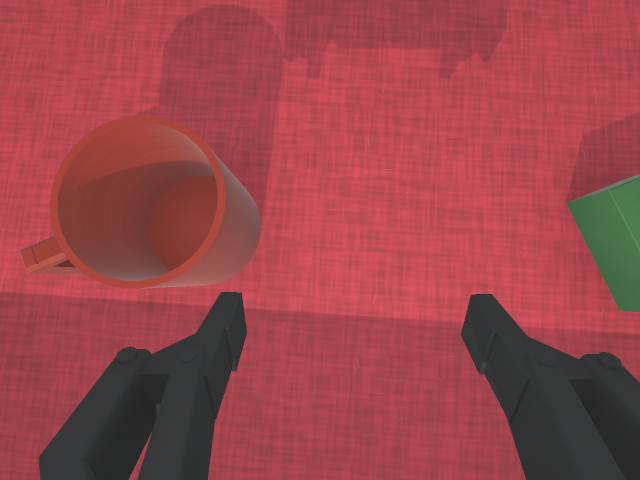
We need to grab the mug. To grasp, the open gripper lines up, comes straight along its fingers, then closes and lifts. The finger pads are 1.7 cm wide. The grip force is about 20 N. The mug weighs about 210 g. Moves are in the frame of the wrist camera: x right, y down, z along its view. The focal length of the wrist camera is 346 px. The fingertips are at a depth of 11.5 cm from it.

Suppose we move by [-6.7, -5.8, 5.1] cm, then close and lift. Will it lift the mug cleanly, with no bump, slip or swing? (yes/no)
yes

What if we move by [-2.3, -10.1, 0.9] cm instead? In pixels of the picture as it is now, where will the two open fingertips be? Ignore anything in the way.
[185, 25] and [389, 24]

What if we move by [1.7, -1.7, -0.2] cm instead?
[295, 263] and [520, 265]

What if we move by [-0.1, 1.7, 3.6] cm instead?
[260, 334] and [428, 336]

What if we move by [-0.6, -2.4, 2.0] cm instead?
[240, 239] and [428, 240]

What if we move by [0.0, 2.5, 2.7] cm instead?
[258, 359] and [437, 362]

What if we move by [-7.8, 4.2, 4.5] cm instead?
[98, 382] and [255, 384]

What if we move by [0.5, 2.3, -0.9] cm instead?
[255, 392] and [494, 395]

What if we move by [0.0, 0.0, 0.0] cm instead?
[244, 312] and [464, 315]
